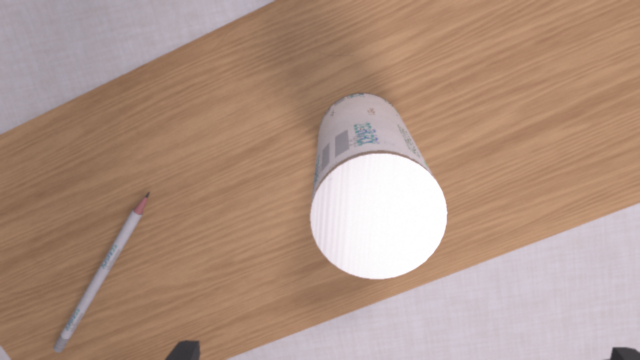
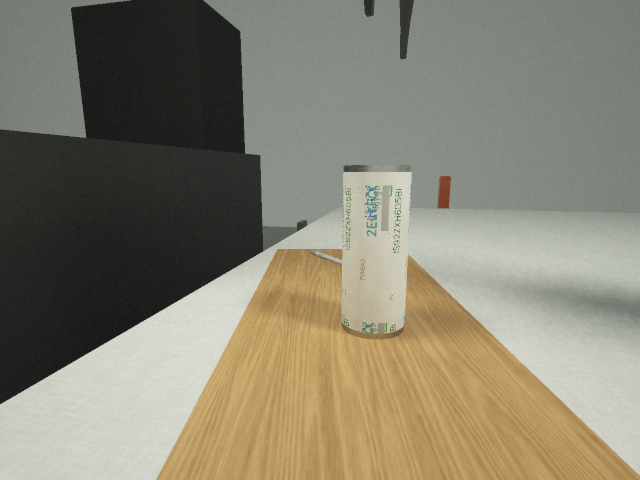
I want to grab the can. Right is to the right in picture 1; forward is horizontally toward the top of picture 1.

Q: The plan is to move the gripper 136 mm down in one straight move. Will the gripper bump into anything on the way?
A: No.

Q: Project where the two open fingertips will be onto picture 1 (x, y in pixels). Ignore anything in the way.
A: (267, 167) and (468, 169)
